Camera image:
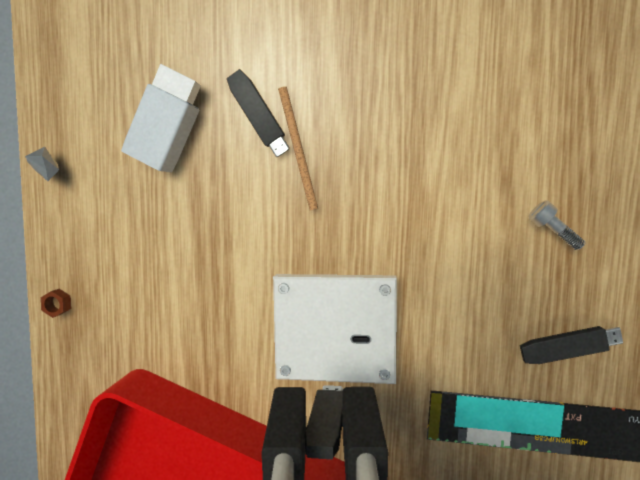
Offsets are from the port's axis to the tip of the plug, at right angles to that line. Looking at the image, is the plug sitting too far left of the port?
Yes

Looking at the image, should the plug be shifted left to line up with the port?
No

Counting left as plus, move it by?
-9 mm

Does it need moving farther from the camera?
No.
